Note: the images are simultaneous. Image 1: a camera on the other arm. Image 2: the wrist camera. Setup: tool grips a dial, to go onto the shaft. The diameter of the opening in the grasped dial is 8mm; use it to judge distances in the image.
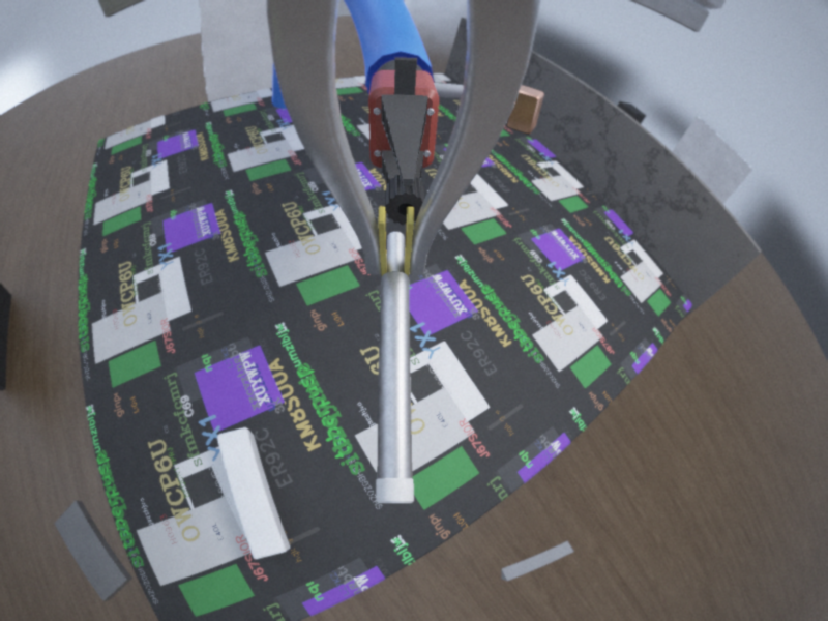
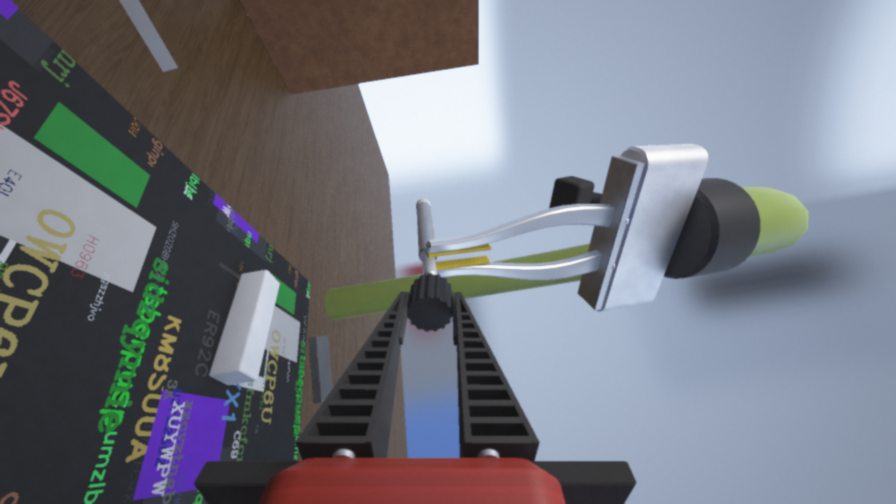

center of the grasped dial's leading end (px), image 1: [405, 209]
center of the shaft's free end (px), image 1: [395, 236]
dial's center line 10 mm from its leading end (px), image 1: [405, 197]
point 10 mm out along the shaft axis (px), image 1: [396, 220]
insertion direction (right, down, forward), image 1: [0.02, 0.86, -0.51]
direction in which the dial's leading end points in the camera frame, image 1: [0.05, 0.81, -0.59]
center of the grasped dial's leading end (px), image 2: [431, 290]
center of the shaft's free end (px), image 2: [430, 277]
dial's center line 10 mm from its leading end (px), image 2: [430, 303]
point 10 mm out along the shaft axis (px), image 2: [431, 287]
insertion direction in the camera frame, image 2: [-0.10, -0.49, 0.87]
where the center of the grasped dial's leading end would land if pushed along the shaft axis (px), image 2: [429, 270]
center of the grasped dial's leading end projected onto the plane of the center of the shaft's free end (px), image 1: [405, 236]
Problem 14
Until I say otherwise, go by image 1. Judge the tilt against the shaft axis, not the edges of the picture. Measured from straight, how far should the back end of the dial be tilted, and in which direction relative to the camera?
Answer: 5.4°, toward the camera
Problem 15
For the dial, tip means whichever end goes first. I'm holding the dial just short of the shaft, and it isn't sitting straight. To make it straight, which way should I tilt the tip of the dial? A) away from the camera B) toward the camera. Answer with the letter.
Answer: A
